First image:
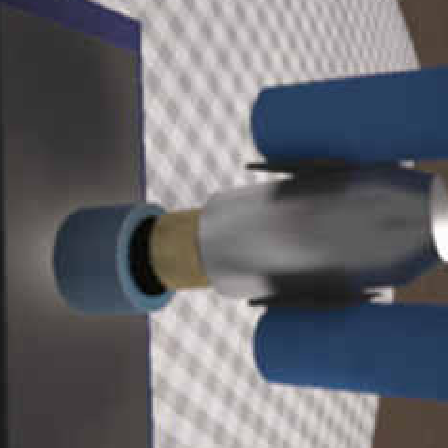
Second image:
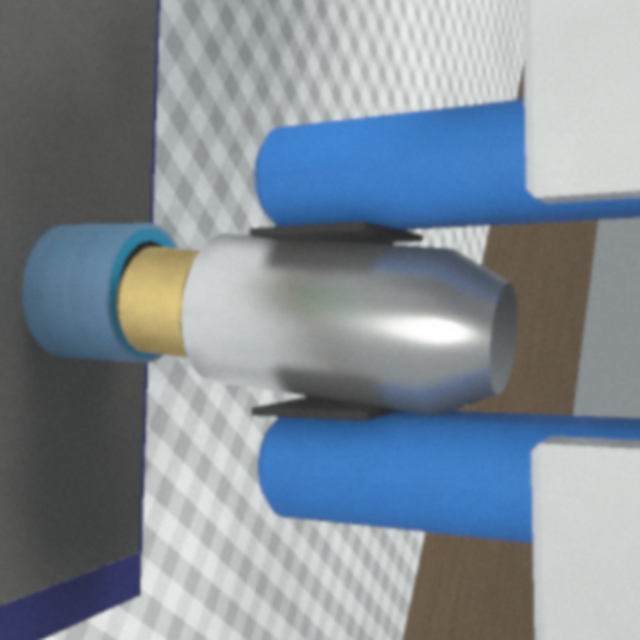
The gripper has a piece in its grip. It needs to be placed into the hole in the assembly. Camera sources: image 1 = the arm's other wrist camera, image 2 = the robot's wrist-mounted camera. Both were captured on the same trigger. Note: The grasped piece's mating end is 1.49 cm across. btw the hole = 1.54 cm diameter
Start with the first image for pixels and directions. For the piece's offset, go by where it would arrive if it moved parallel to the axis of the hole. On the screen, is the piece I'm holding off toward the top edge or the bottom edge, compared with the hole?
top

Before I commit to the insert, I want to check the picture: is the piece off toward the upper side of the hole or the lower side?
It's off toward the upper side in the picture.

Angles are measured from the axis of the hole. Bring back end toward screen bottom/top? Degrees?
Toward screen bottom, 4°

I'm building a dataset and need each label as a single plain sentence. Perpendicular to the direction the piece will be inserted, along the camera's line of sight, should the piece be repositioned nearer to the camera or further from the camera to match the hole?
It should be repositioned nearer to the camera.
